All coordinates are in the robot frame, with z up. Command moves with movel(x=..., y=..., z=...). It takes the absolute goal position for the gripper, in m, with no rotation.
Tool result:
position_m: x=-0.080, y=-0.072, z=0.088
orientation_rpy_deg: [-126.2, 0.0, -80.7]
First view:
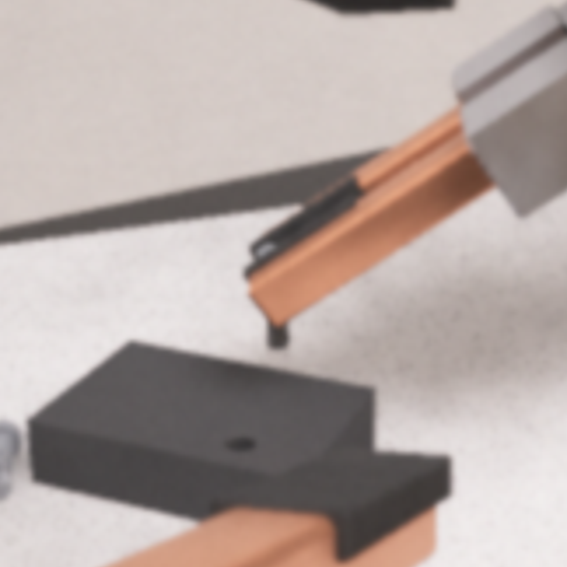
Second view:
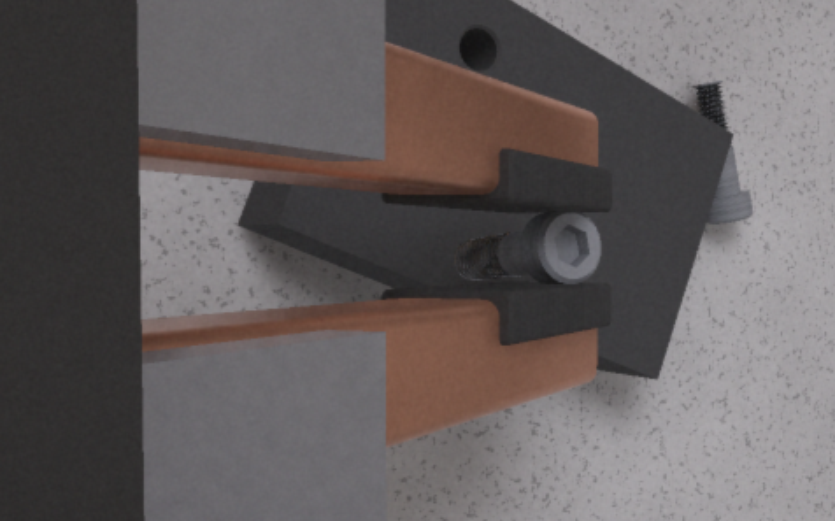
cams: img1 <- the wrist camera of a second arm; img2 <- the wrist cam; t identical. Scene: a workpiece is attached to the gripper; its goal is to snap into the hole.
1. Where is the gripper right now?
x=-0.080, y=-0.072, z=0.088
